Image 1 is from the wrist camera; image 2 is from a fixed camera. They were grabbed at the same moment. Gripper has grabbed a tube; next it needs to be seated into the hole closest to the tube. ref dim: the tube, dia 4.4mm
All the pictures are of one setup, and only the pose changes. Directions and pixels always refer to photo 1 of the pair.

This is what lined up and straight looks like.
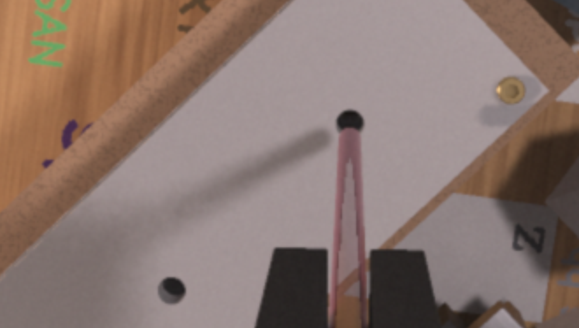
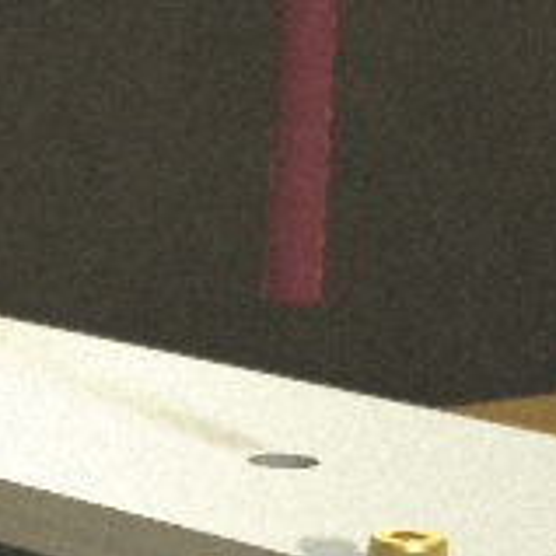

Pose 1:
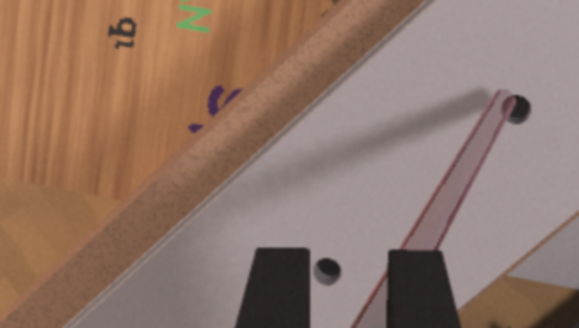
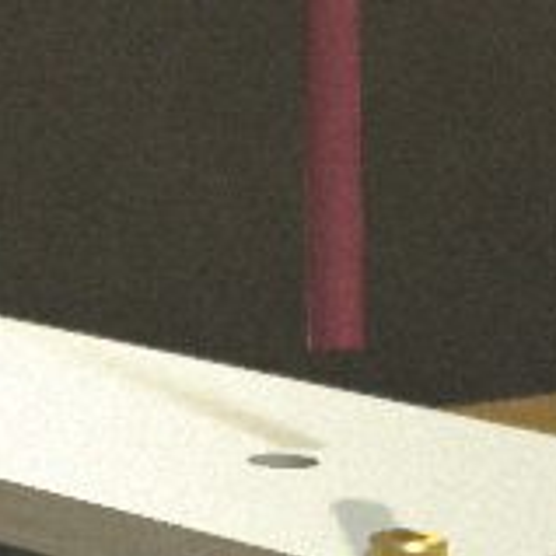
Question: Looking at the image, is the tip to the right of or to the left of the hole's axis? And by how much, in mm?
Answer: 3 mm left
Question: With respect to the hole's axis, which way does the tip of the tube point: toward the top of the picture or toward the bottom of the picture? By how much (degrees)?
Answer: 3° up
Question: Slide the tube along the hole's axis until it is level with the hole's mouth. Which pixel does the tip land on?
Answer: (502, 89)

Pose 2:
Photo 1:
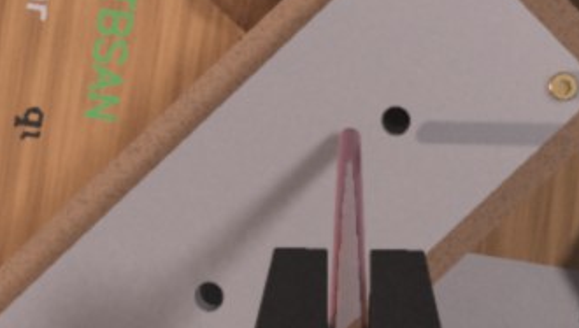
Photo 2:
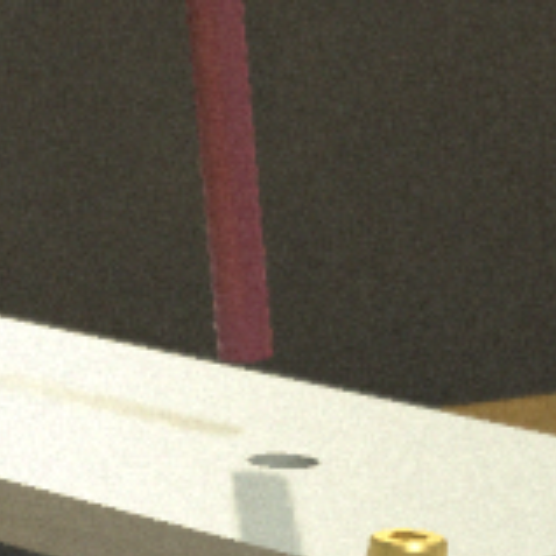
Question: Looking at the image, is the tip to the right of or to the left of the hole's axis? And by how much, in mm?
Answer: 9 mm left
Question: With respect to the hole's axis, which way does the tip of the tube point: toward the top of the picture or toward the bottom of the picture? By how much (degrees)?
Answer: 8° up
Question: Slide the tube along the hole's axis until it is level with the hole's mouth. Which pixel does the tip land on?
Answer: (352, 135)
